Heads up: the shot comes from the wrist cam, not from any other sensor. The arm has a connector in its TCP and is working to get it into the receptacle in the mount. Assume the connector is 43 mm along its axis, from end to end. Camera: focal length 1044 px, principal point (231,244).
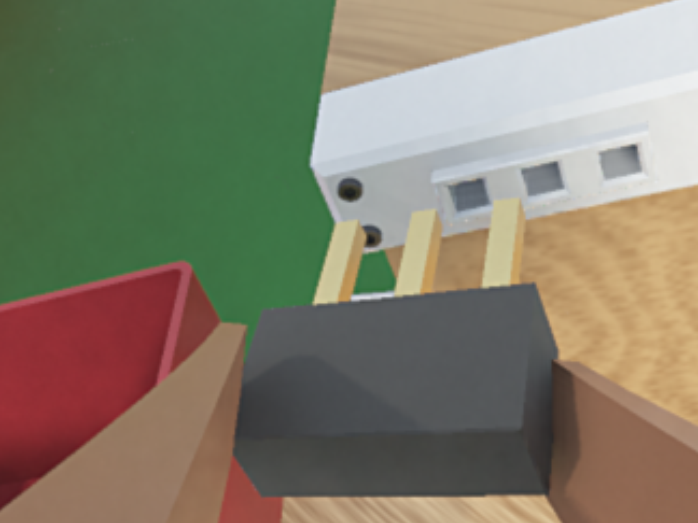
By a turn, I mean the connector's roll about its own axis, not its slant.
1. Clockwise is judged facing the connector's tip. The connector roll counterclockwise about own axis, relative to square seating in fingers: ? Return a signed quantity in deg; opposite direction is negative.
-27

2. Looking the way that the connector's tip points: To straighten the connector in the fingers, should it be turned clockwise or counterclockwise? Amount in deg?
27° clockwise

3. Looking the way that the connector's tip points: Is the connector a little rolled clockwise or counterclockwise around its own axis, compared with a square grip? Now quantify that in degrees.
27° counterclockwise

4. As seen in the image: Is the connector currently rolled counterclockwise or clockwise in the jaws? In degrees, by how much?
27° counterclockwise

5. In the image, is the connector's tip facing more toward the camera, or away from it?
away
